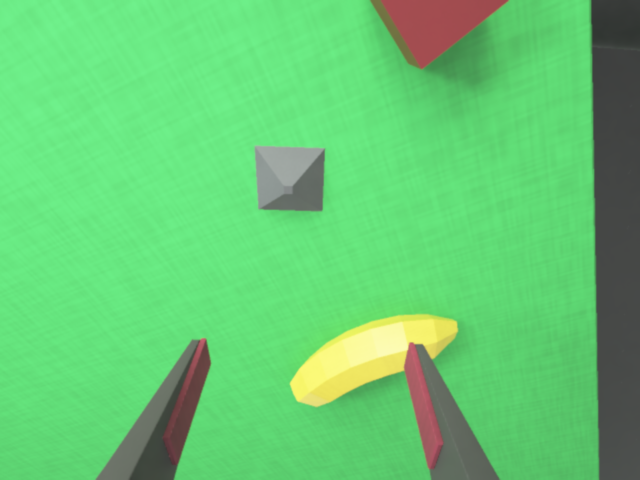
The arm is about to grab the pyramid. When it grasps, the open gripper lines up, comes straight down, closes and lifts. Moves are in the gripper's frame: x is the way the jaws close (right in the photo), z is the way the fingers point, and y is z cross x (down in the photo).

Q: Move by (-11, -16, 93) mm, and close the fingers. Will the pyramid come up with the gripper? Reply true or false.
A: false

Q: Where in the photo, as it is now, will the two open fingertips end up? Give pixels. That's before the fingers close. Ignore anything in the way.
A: (232, 189) and (353, 192)

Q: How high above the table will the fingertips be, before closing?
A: 7 mm

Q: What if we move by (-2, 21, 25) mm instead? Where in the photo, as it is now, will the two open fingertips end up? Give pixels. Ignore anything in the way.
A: (227, 338) and (380, 341)

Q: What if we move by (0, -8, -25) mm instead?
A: (177, 406) and (430, 411)
